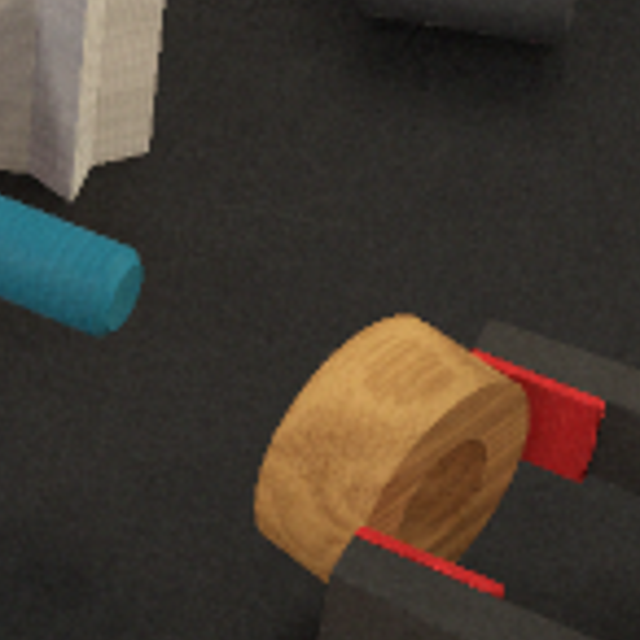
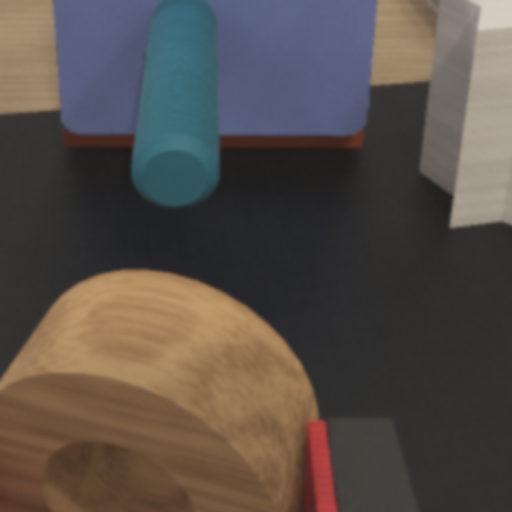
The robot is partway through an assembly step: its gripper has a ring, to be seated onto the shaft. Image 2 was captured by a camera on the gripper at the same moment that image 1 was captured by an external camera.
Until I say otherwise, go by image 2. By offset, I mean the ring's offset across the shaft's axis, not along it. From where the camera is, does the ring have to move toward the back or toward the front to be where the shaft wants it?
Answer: front
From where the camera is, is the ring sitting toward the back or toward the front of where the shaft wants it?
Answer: back
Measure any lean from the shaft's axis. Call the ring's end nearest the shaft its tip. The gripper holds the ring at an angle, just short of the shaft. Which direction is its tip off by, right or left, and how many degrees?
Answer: Right, 18 degrees
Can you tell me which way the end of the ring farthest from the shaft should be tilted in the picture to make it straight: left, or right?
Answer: Right
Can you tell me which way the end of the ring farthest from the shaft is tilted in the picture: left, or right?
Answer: Left
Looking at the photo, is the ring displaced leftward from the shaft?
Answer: No
